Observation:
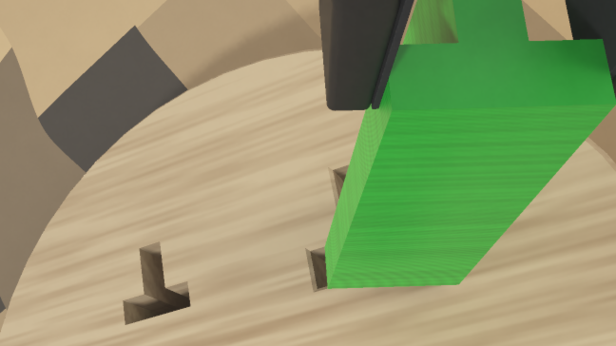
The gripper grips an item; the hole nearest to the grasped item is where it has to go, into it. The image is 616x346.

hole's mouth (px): (360, 216)
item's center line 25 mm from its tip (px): (405, 186)
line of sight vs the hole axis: 25°
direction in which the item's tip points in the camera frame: [0.00, 0.34, 0.94]
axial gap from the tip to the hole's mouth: 10.5 mm
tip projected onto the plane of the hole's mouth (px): (397, 236)
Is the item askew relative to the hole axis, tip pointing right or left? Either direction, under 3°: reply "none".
left
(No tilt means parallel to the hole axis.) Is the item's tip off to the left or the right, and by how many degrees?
The left, 26°
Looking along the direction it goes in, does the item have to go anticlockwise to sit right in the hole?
Yes
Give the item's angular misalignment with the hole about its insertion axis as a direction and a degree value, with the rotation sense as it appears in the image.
clockwise 7 deg
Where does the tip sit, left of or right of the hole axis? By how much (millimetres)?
10.1 mm right
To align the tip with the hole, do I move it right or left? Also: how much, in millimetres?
10.1 mm left
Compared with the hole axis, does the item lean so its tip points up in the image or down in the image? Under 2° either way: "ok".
down
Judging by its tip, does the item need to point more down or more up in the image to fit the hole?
up
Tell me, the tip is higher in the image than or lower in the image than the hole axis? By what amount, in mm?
7.4 mm lower
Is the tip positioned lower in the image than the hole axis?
yes
